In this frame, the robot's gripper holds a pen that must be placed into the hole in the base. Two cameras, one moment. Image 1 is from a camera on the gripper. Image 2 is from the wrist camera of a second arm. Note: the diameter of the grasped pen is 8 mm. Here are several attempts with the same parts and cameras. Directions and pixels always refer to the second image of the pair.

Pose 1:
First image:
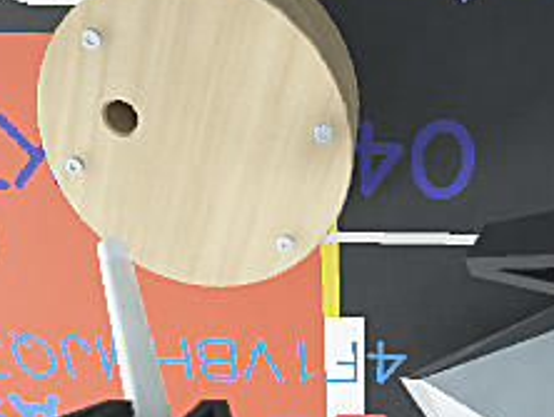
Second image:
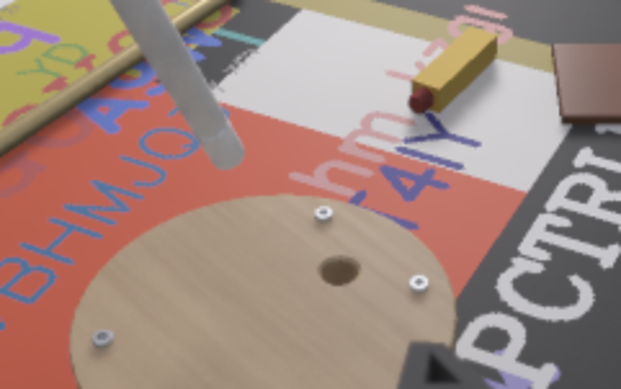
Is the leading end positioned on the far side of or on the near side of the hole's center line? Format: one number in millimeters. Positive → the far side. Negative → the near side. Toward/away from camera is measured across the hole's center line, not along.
17.5
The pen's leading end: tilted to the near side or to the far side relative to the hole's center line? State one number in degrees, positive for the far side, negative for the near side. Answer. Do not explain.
17
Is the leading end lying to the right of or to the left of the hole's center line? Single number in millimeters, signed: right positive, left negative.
-21.1
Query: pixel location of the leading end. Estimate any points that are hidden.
[229, 157]
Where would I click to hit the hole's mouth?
[339, 270]
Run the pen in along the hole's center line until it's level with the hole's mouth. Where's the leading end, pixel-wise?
[243, 233]
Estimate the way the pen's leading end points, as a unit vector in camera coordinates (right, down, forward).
[0.14, 0.37, 0.92]

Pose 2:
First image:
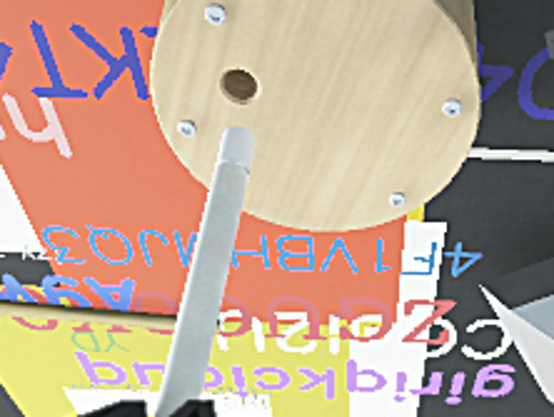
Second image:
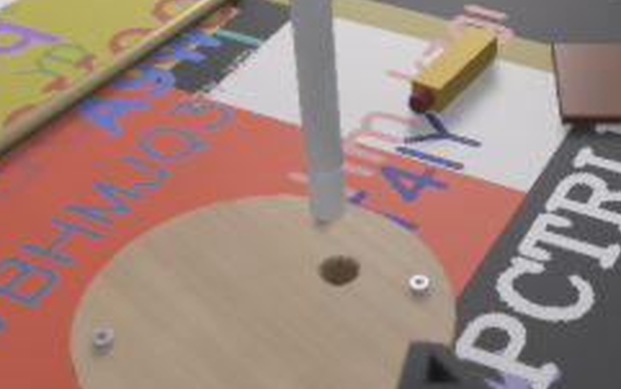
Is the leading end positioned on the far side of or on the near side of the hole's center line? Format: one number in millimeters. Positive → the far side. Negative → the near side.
-1.4
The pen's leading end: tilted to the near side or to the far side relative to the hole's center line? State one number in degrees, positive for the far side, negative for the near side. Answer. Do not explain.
-4
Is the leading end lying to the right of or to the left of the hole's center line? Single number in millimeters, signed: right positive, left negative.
-1.1
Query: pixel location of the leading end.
[328, 213]
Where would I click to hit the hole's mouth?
[339, 270]
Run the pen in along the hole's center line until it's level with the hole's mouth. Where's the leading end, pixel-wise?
[334, 274]
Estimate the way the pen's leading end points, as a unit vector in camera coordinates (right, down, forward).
[-0.03, 0.71, 0.71]

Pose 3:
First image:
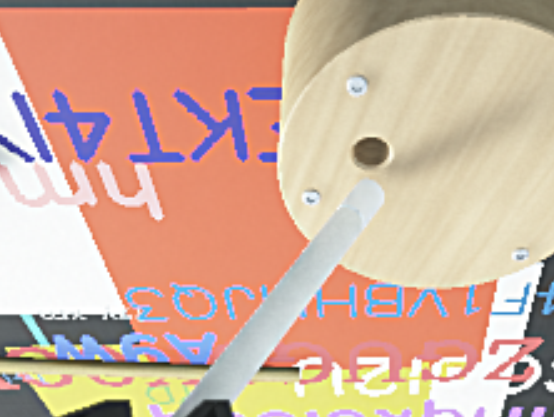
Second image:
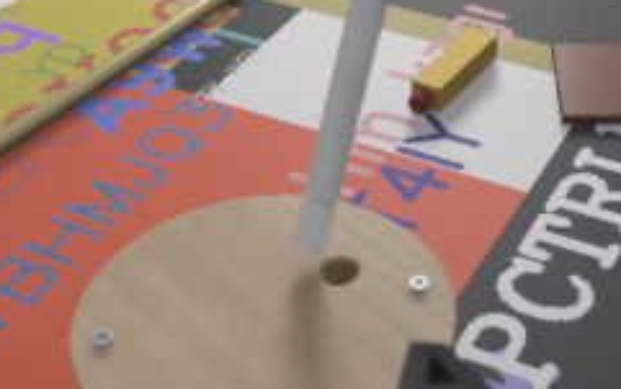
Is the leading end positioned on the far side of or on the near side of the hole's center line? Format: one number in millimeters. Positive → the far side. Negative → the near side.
4.5
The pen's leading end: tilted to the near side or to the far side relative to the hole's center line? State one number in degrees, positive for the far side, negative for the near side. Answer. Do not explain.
-20
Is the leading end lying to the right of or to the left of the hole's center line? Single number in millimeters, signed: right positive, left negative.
-6.6
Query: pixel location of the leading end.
[308, 248]
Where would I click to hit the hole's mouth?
[339, 270]
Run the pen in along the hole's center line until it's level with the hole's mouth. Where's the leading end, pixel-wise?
[309, 260]
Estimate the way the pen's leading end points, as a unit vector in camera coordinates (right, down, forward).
[-0.29, 0.86, 0.41]

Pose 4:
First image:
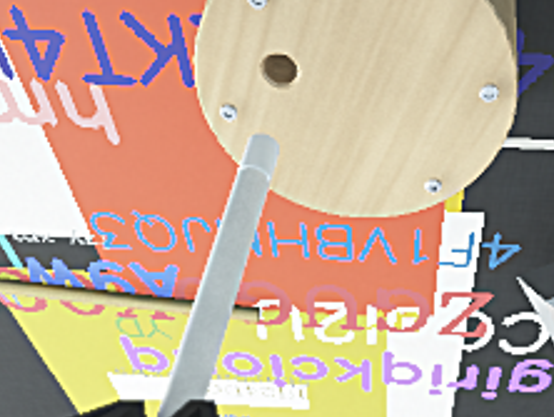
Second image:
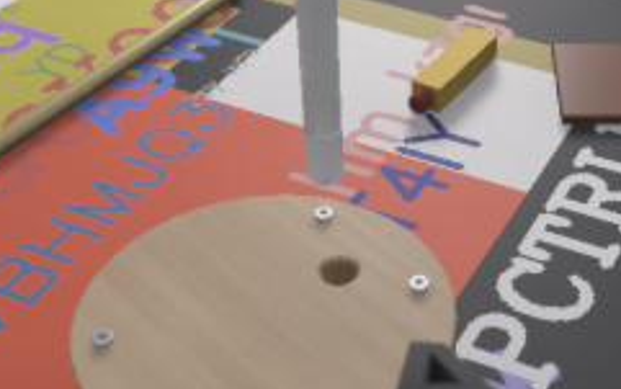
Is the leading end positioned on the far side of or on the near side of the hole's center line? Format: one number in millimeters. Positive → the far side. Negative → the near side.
1.5
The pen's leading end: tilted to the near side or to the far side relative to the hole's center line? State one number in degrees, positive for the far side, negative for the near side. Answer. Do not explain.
-4
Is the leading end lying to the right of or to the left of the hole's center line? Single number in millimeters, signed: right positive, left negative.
-1.0
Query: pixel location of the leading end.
[325, 178]
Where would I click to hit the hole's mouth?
[339, 270]
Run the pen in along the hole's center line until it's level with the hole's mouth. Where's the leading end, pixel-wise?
[334, 266]
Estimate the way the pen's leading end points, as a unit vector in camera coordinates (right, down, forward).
[-0.05, 0.71, 0.70]
